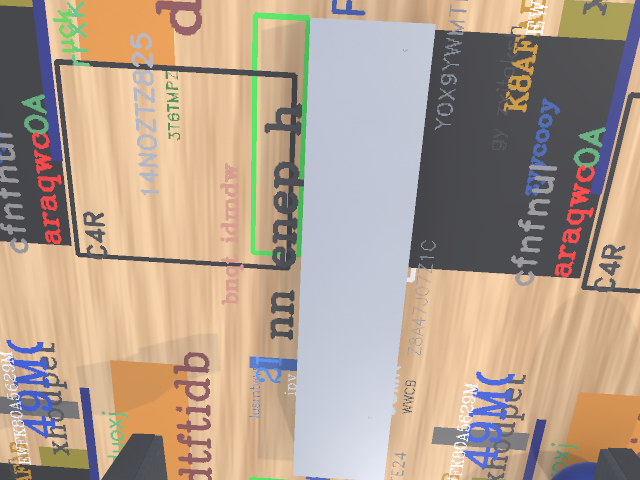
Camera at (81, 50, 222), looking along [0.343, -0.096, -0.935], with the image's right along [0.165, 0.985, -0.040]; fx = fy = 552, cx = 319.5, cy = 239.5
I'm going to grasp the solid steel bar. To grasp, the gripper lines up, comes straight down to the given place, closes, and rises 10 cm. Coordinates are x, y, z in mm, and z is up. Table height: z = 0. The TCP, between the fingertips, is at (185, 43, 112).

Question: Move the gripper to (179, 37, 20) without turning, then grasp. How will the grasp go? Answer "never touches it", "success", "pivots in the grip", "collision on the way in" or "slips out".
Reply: never touches it
